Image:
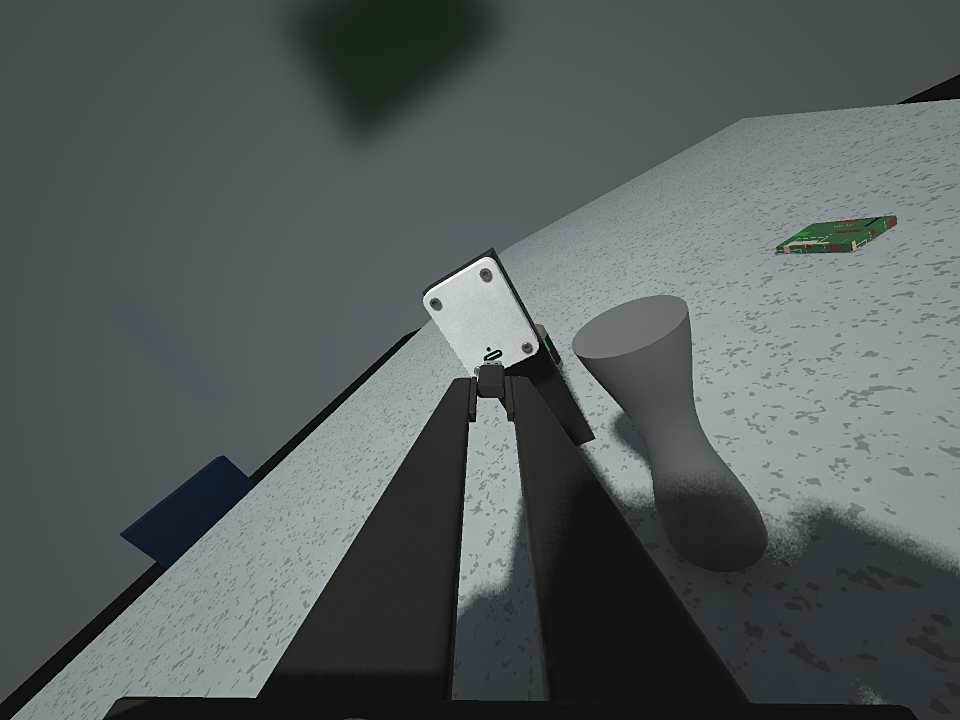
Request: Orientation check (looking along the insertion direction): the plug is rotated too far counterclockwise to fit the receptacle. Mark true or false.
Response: False
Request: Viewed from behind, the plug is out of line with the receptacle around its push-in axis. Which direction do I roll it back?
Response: Counterclockwise
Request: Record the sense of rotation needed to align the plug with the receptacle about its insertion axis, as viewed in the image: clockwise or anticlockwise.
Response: anticlockwise
